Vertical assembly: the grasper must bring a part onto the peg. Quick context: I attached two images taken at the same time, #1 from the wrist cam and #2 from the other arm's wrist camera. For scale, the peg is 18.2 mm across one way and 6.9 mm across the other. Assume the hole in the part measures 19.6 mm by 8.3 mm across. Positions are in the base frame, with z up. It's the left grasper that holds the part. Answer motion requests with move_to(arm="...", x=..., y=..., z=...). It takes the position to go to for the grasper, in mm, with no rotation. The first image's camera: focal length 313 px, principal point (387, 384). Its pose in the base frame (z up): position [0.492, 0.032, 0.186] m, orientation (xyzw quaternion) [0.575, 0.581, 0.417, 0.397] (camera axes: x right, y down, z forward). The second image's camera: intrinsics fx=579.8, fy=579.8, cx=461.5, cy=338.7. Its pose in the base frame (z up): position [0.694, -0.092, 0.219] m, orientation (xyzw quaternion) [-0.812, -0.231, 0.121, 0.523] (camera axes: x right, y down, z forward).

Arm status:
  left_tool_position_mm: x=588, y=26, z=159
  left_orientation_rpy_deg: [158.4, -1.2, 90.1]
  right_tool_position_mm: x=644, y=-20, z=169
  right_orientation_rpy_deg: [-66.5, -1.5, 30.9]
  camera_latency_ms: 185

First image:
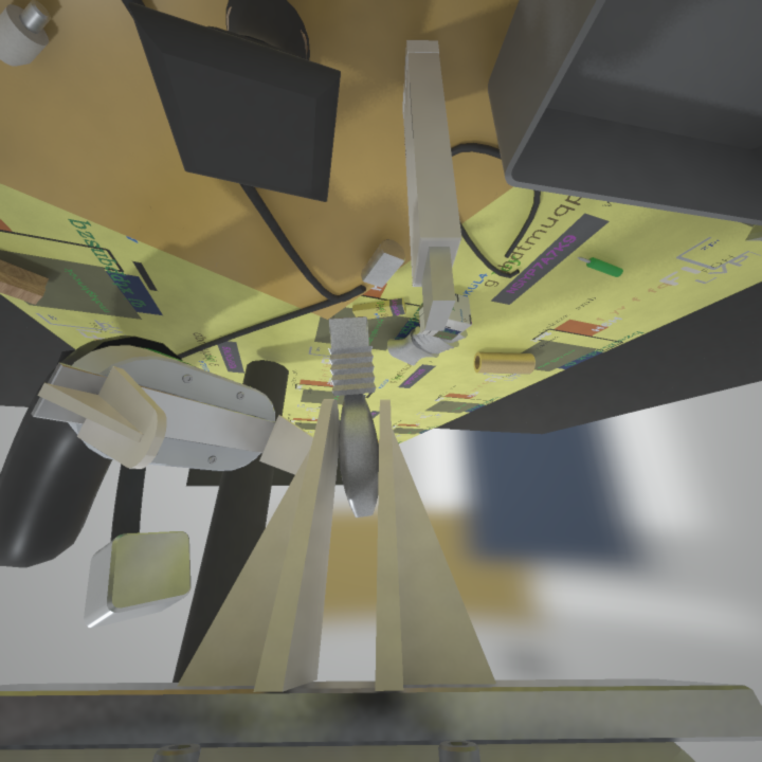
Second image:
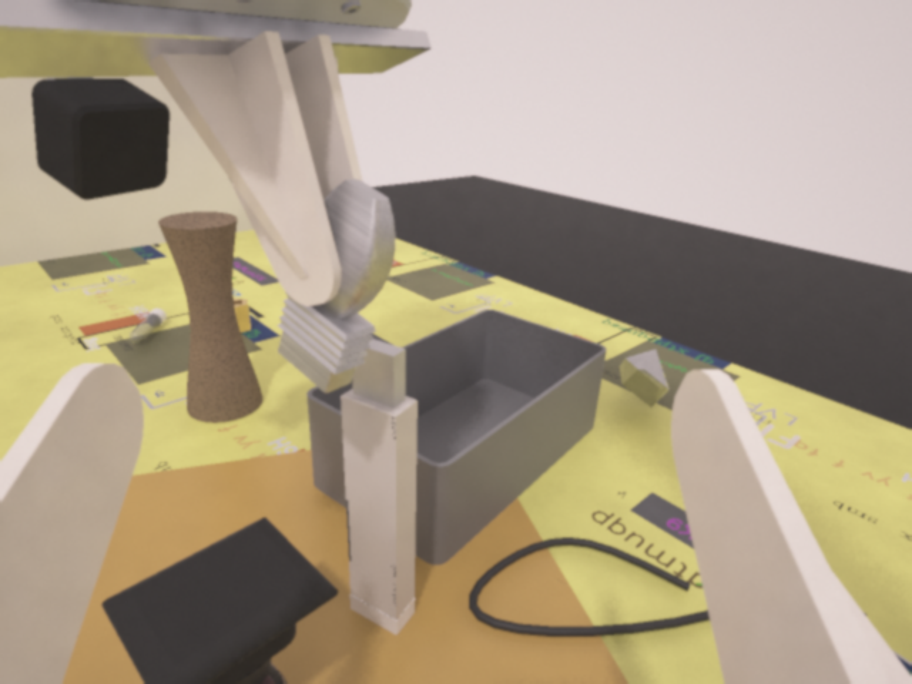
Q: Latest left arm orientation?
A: [158.4, -1.2, 90.1]
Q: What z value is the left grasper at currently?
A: 159
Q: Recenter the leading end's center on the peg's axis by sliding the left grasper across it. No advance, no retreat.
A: move_to(arm="left", x=589, y=56, z=159)
